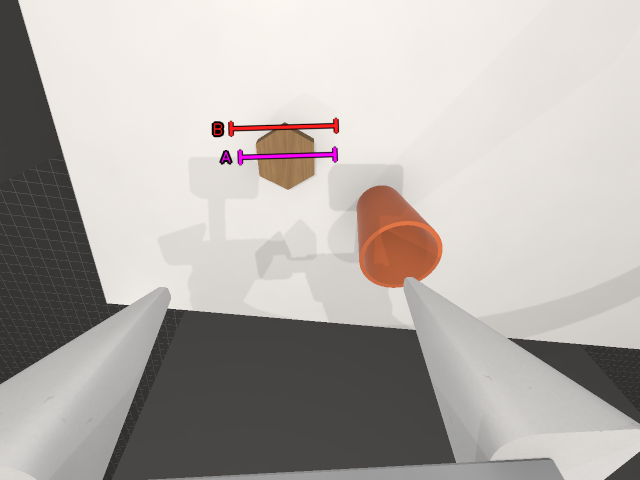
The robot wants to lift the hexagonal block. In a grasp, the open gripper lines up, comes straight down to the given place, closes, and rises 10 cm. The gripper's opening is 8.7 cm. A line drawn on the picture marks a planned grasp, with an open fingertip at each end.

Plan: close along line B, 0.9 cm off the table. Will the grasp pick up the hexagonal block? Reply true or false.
false
